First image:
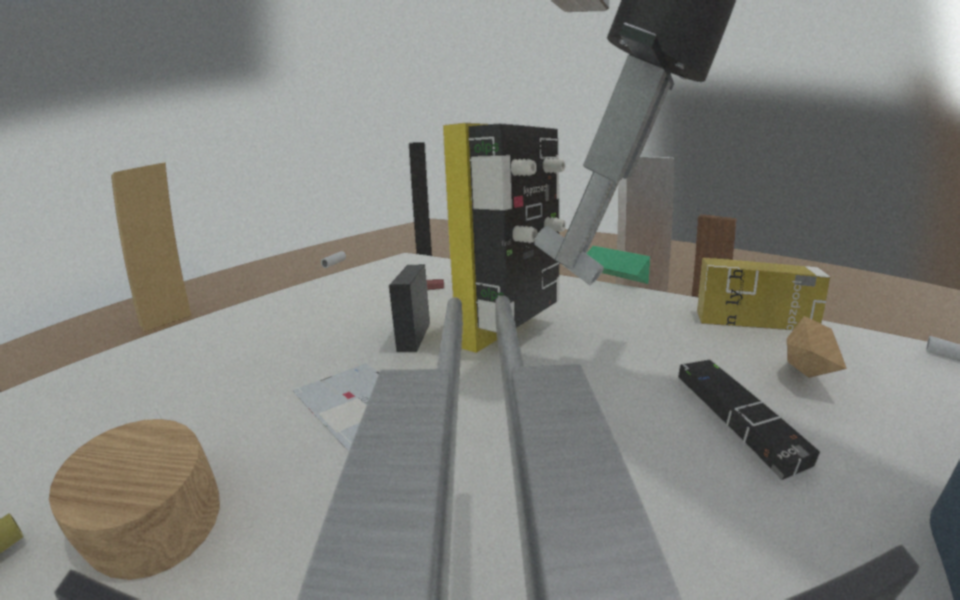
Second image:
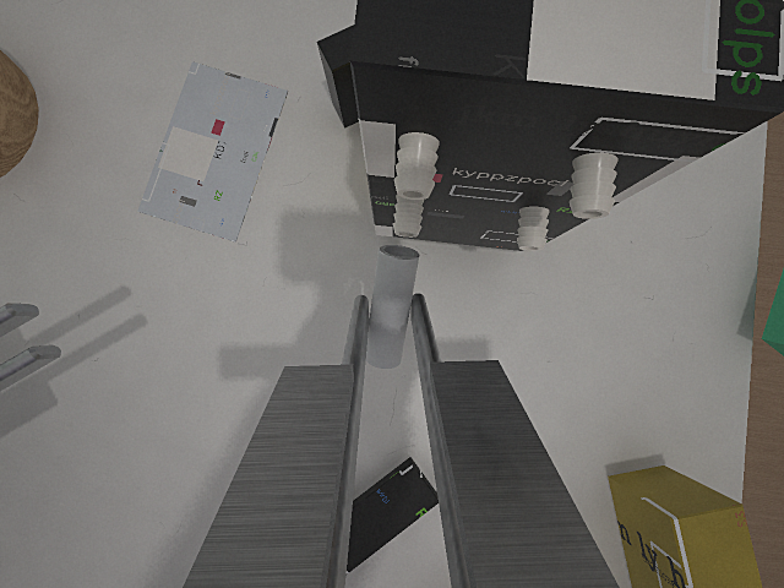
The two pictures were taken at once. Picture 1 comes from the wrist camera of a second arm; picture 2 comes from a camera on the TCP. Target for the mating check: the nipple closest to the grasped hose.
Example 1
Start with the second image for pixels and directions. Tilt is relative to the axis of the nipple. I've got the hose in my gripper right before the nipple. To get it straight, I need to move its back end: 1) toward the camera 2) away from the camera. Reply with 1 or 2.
1
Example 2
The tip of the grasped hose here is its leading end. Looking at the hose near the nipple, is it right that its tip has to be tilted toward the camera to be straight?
No
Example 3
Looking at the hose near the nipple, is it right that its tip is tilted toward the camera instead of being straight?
Yes
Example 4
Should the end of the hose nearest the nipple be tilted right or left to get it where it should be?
left
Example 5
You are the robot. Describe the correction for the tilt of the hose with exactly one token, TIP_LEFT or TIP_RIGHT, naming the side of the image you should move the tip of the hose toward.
TIP_LEFT
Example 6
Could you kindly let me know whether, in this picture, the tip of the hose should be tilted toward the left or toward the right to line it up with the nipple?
The tip should be tilted toward the left.
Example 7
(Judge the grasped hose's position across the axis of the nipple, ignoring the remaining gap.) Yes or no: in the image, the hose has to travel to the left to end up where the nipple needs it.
No
